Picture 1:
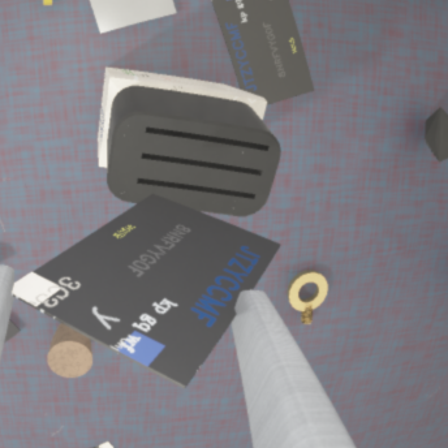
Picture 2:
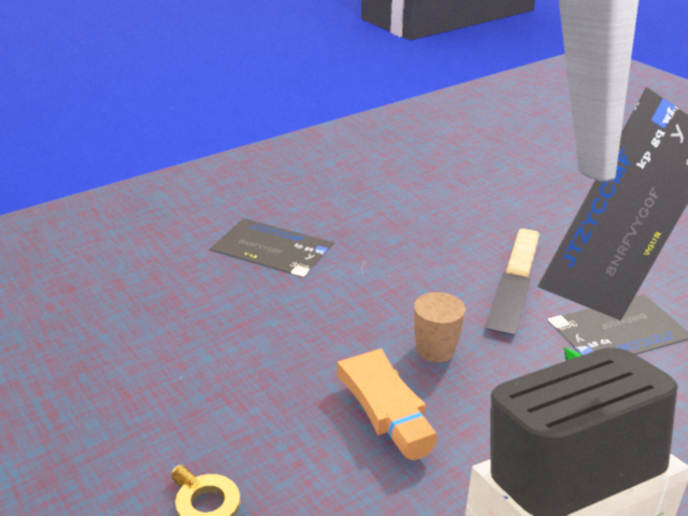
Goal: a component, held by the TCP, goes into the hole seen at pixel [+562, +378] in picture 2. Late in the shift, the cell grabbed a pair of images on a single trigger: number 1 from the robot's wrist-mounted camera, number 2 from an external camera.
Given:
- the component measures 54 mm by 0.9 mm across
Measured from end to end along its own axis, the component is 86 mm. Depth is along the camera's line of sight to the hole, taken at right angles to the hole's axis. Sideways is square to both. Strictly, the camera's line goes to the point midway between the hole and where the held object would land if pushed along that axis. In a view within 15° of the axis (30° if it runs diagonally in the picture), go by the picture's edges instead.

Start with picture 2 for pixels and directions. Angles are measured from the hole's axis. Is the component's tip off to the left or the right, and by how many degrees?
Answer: The left, 25°
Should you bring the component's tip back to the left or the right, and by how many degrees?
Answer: The right, 25°
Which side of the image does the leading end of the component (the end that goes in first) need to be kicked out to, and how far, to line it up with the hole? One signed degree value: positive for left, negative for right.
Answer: -25°
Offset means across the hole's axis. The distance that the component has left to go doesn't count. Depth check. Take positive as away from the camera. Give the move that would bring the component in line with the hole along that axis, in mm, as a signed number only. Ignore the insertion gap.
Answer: +4.9
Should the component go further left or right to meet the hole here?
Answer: left
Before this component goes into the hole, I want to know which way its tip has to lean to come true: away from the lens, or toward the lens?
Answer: Away from the lens
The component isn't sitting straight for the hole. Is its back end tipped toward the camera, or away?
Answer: Away
